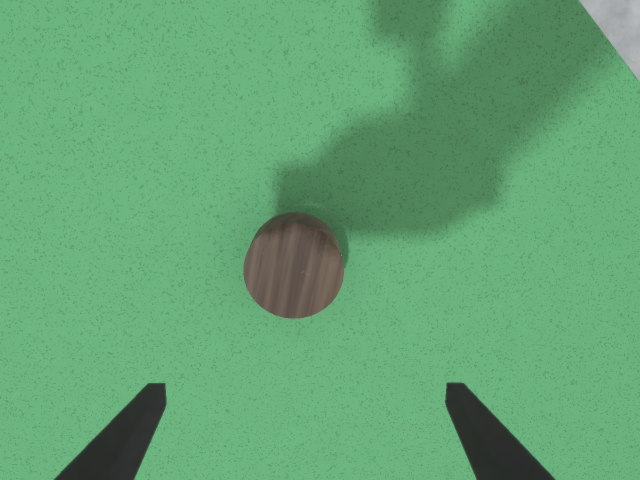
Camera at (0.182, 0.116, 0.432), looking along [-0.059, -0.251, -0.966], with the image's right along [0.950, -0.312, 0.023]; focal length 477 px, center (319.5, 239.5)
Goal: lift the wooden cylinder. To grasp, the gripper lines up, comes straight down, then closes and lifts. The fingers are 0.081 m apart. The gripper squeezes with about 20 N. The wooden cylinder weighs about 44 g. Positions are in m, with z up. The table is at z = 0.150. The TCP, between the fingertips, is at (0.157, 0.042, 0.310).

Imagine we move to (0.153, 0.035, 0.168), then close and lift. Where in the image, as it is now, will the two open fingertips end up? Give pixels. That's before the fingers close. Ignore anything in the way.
(236, 266) and (375, 266)

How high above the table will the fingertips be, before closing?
0.018 m

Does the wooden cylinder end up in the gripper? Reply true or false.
true

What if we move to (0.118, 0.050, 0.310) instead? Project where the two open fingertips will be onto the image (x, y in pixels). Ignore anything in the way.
(31, 409) and (312, 408)

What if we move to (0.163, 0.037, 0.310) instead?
(192, 400) and (470, 400)

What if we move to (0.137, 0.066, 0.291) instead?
(94, 312) and (351, 313)
